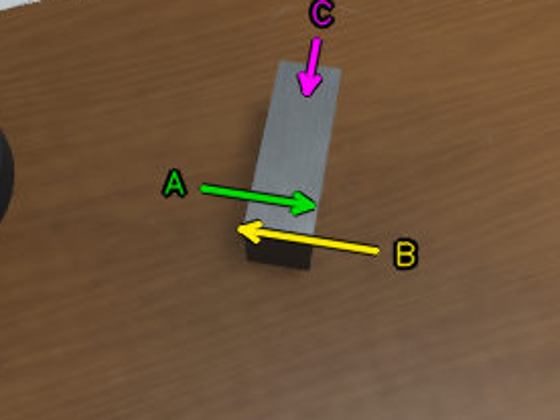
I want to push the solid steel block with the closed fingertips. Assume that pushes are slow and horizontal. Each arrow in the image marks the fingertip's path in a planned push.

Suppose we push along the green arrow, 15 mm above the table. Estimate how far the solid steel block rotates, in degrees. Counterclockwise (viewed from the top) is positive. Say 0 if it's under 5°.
35
